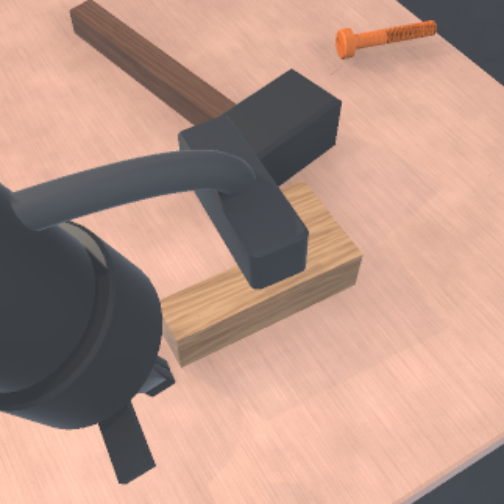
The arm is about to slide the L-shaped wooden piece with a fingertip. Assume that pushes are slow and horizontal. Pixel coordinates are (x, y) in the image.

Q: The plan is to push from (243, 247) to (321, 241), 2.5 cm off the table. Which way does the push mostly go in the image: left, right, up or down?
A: right

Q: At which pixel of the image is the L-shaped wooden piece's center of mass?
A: (269, 276)

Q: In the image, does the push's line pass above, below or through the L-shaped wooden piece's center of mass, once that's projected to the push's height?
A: Above it

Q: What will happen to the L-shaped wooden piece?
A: It slides, and turns clockwise by about 15° (seen from above).
